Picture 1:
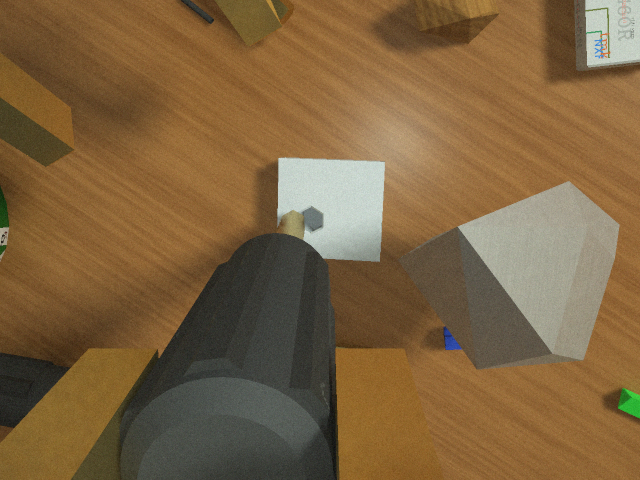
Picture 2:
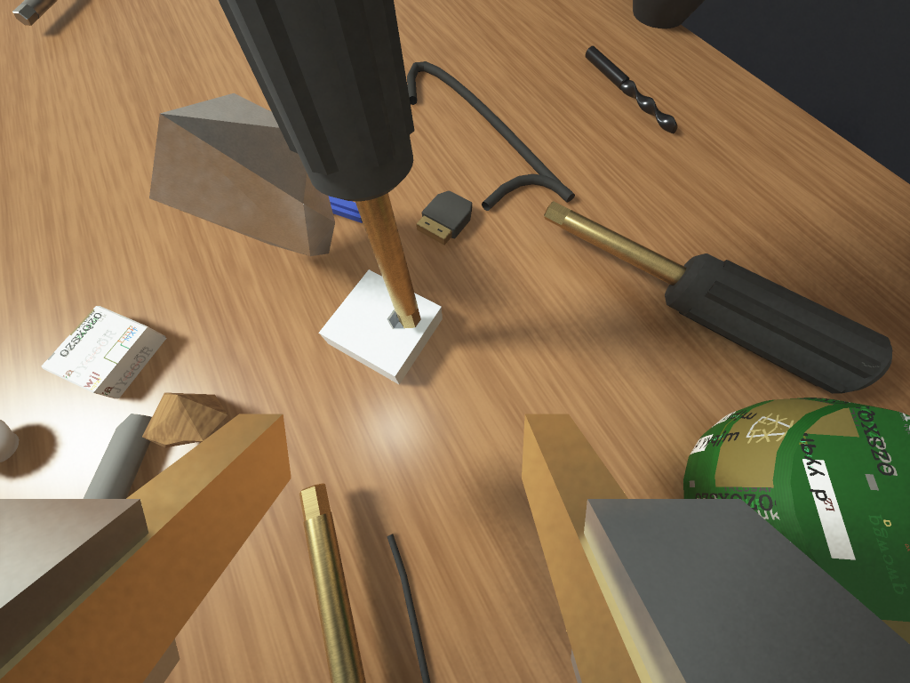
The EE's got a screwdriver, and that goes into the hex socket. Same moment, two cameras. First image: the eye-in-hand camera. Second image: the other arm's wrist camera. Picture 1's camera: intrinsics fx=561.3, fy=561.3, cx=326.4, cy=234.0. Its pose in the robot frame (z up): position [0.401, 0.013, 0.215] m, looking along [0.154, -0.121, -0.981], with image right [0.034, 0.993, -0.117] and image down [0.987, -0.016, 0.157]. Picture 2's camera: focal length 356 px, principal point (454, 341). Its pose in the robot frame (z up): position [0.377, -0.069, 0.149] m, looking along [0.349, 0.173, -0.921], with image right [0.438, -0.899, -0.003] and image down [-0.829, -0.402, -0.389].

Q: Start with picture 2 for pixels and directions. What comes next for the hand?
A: Swing the screwdriver's tail end 8° toward the camera, pivoting on its leading end. Move the screwdriver 4.0 mm left and 4.0 mm away from the camera. Then guide it straight in.
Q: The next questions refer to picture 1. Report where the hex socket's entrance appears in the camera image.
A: (310, 220)
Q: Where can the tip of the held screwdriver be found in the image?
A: (293, 221)
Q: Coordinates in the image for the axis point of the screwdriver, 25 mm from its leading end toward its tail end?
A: (288, 238)
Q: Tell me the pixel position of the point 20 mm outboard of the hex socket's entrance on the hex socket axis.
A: (301, 228)
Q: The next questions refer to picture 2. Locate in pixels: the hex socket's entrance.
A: (399, 319)
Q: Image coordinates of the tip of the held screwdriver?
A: (410, 320)
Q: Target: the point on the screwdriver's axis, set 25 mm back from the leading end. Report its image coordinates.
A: (398, 281)
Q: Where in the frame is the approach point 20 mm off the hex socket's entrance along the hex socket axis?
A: (392, 295)
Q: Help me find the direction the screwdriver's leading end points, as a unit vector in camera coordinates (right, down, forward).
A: [0.07, 0.50, 0.86]
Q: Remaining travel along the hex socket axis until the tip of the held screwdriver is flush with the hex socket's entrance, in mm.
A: 3.7 mm
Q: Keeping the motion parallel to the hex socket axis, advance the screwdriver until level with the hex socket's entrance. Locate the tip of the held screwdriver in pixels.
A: (411, 324)
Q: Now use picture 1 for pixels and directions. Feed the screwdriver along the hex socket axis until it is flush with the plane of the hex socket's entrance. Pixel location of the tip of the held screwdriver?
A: (295, 220)
